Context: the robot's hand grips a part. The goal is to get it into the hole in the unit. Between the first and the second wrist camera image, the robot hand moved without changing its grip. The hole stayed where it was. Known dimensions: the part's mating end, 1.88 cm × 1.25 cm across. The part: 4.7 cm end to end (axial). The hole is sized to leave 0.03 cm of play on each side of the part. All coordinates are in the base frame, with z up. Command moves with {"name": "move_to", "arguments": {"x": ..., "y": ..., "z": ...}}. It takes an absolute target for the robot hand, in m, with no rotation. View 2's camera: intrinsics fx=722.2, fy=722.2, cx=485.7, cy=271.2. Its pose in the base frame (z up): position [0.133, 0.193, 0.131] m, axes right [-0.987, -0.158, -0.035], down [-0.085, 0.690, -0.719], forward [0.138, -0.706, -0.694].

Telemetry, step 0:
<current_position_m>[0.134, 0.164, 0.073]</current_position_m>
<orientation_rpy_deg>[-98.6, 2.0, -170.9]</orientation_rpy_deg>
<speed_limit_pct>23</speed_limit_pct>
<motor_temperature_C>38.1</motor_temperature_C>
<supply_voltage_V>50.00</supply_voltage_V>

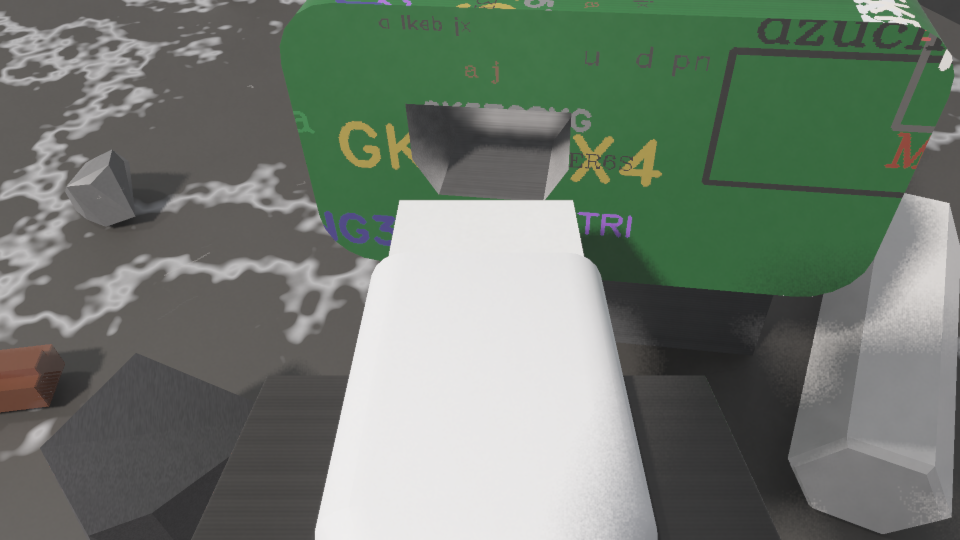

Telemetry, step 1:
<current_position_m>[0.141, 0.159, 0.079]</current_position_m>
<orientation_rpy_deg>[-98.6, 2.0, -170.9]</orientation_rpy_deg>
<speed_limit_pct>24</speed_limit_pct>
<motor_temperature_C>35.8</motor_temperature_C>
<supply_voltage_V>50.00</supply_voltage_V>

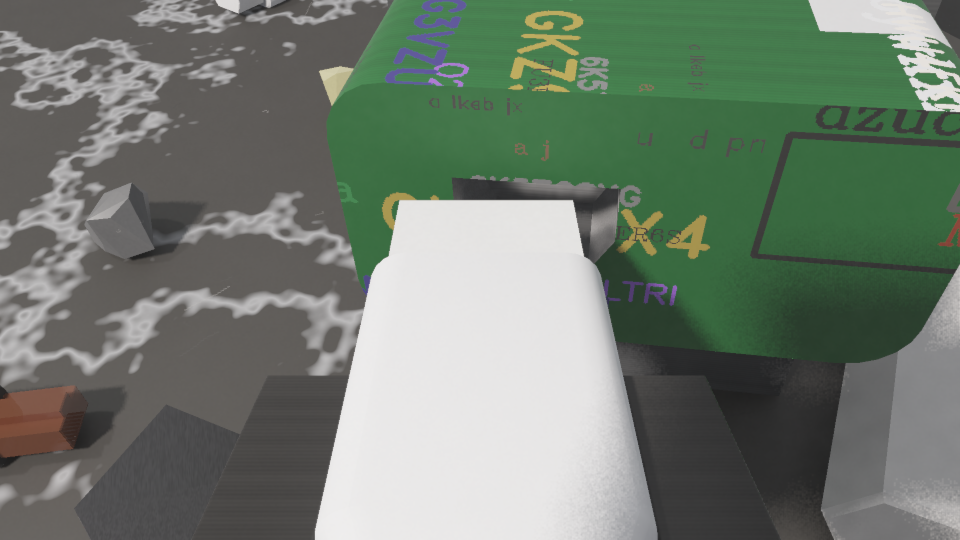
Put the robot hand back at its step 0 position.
{"name": "move_to", "arguments": {"x": 0.134, "y": 0.164, "z": 0.073}}

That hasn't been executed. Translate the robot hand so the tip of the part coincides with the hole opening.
{"name": "move_to", "arguments": {"x": 0.136, "y": 0.153, "z": 0.077}}
